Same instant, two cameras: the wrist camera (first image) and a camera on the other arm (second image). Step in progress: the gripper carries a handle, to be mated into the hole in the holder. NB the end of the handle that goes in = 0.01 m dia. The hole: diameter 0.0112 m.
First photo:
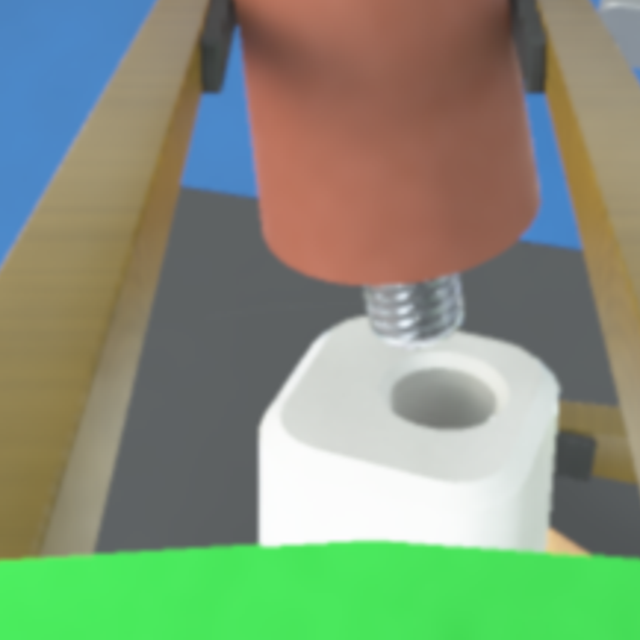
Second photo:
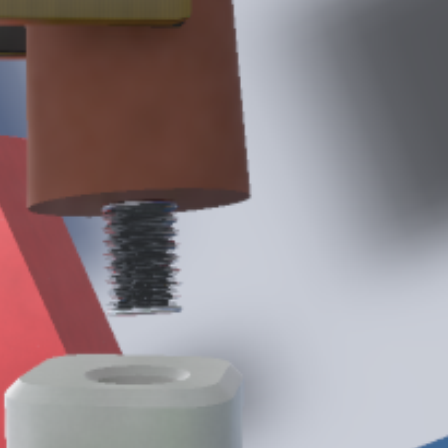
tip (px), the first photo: (416, 321)
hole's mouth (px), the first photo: (443, 389)
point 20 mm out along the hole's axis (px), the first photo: (451, 221)
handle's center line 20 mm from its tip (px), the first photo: (393, 152)
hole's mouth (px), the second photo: (136, 374)
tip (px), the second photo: (144, 314)
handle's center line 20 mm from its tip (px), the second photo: (136, 154)
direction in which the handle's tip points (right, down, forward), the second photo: [0.05, 0.99, 0.09]
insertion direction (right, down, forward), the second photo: [0.01, 0.97, 0.24]
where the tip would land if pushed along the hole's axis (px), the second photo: (145, 369)
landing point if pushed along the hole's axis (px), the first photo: (414, 380)
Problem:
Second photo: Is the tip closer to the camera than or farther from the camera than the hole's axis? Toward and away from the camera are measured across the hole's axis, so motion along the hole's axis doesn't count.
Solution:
farther
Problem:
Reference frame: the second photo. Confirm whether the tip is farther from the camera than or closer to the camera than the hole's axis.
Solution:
farther
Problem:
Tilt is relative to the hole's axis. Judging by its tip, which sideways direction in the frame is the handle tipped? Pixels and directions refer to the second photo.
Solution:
Right
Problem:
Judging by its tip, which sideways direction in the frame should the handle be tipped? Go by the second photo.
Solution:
Left
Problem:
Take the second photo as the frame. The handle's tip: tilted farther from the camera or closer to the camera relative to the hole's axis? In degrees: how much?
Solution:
8.6° closer
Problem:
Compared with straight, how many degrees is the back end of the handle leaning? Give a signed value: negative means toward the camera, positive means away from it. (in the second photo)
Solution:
+8.6°
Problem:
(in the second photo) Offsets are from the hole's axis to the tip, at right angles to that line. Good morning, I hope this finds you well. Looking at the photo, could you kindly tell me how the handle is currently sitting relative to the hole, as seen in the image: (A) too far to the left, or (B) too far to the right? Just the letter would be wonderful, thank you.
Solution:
B
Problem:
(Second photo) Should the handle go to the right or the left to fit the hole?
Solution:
It should go to the left.
